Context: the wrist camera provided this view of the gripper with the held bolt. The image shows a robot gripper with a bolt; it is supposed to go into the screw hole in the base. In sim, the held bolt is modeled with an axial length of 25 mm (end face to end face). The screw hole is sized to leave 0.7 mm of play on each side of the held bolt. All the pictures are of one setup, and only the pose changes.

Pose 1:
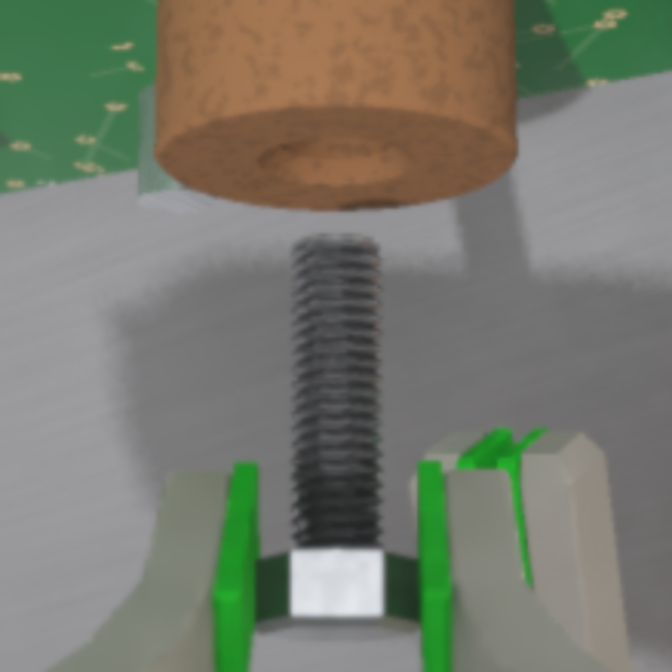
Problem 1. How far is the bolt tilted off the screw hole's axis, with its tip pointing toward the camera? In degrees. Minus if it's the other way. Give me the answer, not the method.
0.0
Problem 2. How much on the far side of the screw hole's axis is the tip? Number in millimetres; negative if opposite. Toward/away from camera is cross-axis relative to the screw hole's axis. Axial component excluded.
0
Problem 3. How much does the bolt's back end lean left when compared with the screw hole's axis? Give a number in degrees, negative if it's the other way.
0.0
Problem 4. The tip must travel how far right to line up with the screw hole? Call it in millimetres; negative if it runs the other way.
0
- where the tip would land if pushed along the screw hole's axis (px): [336, 162]
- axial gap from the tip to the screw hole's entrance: 6 mm

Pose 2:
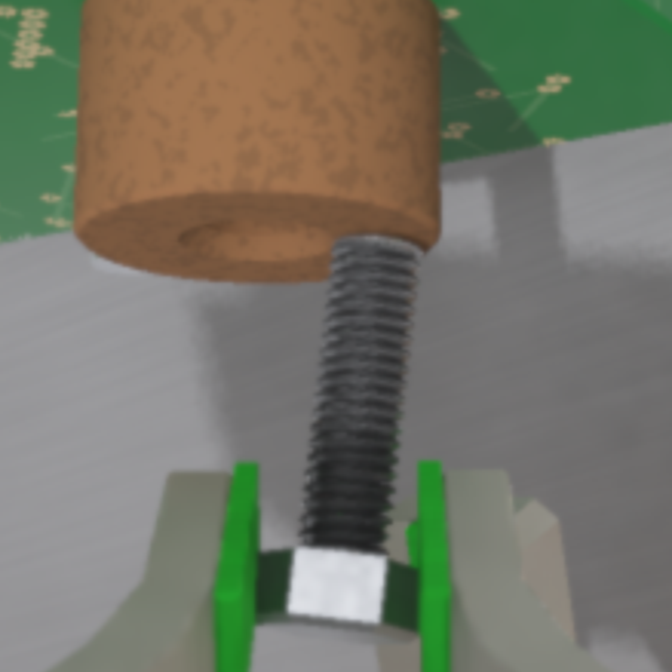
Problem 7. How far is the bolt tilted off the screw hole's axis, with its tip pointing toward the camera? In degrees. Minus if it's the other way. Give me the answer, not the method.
+0.5
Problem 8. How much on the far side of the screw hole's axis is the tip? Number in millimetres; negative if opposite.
-1
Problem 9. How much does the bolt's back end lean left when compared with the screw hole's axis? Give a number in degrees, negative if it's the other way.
+6.3
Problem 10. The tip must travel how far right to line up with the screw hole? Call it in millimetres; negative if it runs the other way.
-8
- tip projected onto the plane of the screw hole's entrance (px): [377, 239]
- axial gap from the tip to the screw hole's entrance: 0 mm

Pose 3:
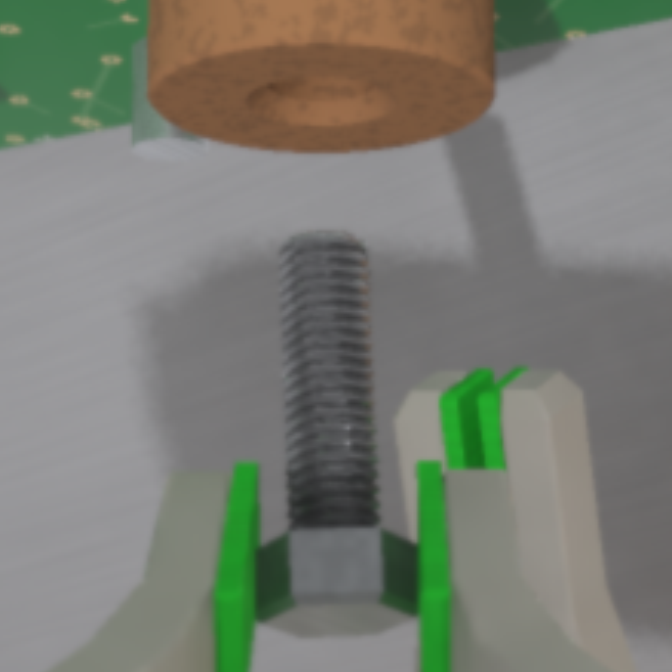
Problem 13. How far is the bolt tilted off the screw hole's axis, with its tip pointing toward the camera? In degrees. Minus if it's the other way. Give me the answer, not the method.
-7.4
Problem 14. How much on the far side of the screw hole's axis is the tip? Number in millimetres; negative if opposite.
-3
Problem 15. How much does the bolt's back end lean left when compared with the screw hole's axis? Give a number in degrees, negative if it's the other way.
-2.1
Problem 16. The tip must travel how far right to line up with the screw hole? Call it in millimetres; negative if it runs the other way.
0
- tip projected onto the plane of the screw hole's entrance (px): [323, 88]
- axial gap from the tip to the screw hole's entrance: 11 mm

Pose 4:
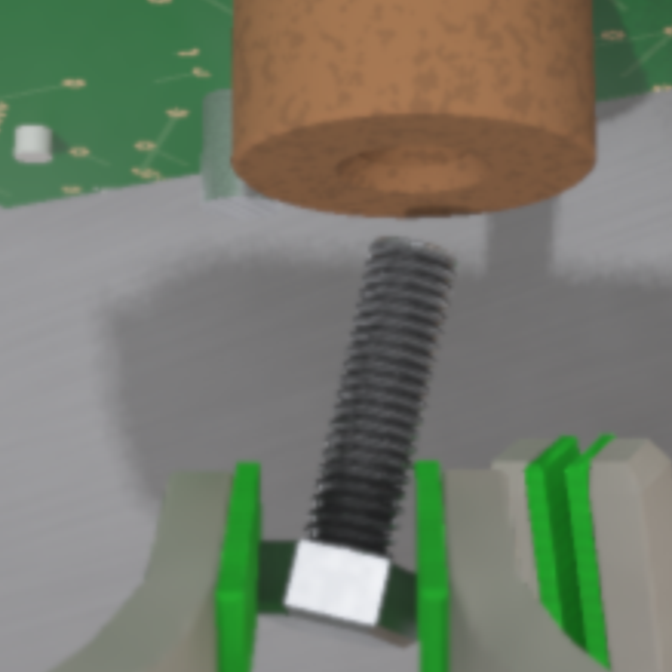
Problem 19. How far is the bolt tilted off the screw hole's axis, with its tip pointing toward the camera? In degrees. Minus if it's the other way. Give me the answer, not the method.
+0.3
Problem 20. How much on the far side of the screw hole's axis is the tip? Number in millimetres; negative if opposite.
0
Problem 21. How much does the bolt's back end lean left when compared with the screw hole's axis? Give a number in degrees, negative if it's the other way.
+13.1
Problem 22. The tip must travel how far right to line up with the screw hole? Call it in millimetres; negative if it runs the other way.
0
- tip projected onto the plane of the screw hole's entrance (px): [414, 171]
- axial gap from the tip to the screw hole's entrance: 5 mm

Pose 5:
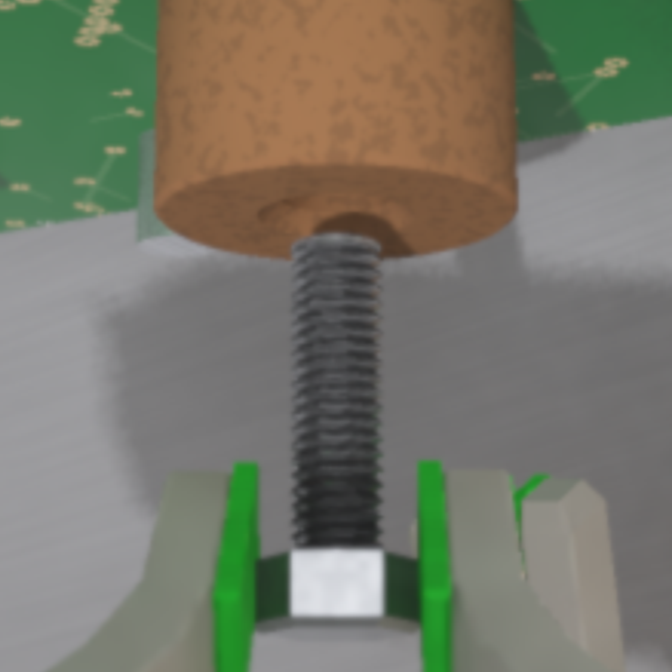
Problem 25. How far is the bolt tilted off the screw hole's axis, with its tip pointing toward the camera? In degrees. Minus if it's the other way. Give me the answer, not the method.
0.0
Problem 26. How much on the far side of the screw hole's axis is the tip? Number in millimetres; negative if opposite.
-1
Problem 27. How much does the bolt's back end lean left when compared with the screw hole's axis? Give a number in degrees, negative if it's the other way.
0.0
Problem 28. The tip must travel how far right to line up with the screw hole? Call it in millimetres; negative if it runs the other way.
0
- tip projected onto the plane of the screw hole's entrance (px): [336, 213]
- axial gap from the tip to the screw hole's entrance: 2 mm

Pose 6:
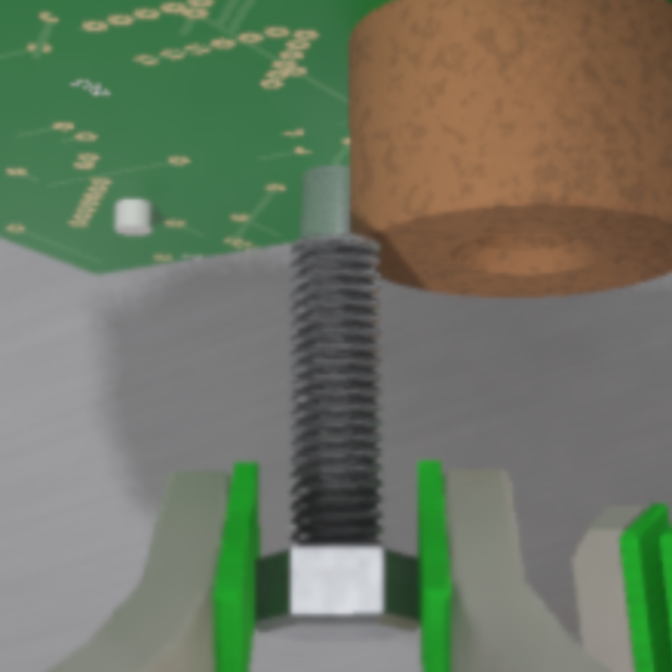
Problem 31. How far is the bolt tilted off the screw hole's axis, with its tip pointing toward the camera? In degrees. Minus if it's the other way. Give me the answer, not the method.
-0.2
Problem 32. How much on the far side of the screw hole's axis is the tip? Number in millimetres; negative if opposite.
-7
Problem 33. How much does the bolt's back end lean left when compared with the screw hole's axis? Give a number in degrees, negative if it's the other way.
-0.3
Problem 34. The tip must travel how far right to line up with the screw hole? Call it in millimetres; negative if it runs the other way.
+13
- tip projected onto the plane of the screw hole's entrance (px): [334, 228]
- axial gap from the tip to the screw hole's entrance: 1 mm

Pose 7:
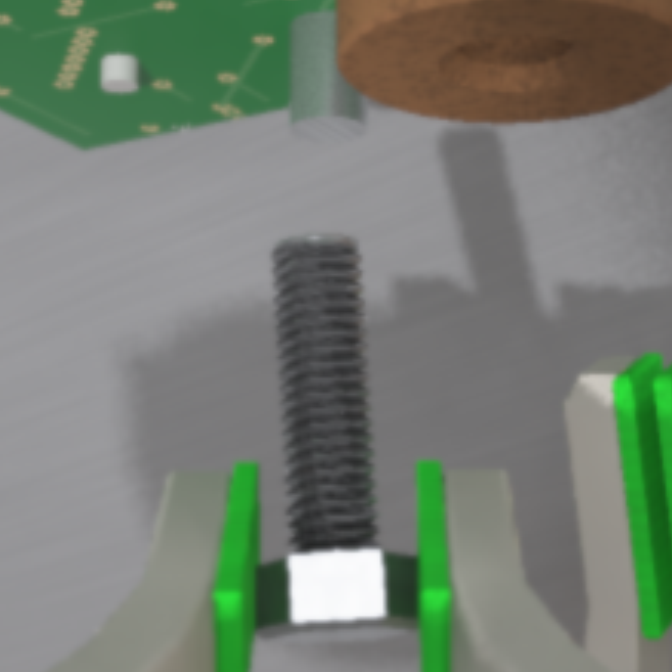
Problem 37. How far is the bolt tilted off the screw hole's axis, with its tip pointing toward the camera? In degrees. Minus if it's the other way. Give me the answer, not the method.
+2.6
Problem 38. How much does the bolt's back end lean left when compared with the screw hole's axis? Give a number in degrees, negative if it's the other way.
-3.4
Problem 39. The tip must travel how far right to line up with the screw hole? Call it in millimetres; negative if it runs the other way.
+13
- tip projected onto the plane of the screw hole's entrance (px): [315, 65]
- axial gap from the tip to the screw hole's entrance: 12 mm

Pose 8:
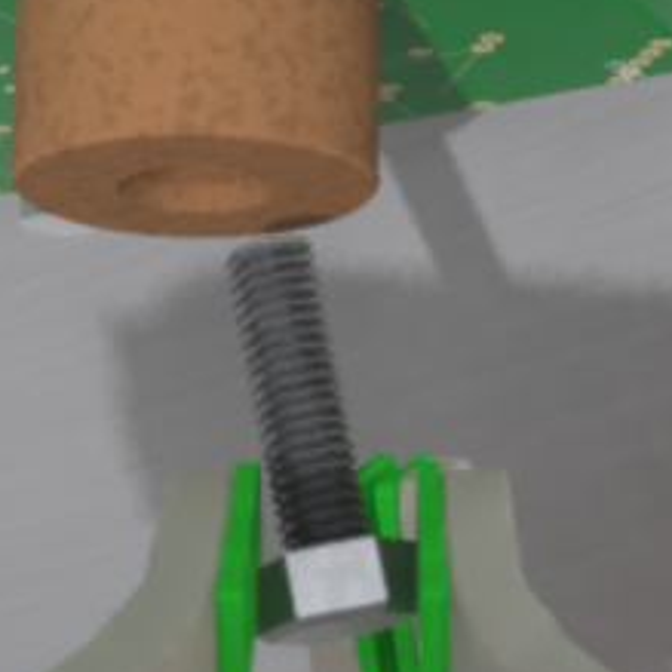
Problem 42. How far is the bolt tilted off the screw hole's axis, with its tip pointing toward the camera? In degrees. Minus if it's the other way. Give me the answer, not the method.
-2.1
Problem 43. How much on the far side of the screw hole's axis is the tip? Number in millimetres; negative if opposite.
+1
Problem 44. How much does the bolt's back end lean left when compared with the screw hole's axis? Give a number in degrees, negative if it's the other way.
-11.3
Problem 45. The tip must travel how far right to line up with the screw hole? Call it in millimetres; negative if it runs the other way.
-5
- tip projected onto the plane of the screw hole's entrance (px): [268, 196]
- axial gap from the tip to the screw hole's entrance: 4 mm
